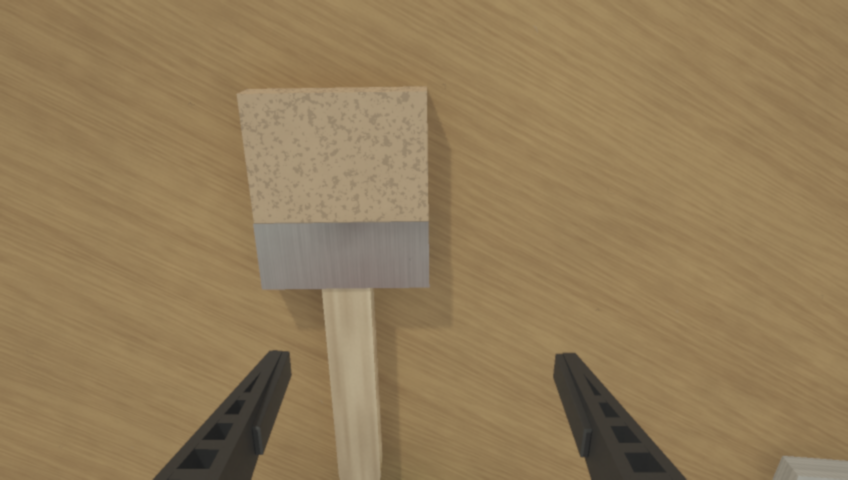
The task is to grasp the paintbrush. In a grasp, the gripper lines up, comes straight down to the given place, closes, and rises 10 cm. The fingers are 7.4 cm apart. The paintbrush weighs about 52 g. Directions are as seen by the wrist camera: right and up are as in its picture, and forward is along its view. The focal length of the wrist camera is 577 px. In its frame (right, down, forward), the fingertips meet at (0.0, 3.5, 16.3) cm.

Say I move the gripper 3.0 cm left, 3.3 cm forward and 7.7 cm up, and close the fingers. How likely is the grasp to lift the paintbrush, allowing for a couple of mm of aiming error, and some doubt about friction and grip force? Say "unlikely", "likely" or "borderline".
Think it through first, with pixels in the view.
Open fingertips: (224, 115) and (442, 117)
Their height above the table: 0.8 cm
Way in: clear.
The fingers overlap it by 0.4 cm from their tips.
Width at the pads: 6.1 cm
Once gripped, the pads press on it head-on.
Weight: about 52 g
Center of mass: (346, 263), 5.5 cm horizontally from the middle of where it's gripped
The pads can hold that.
Answer: likely
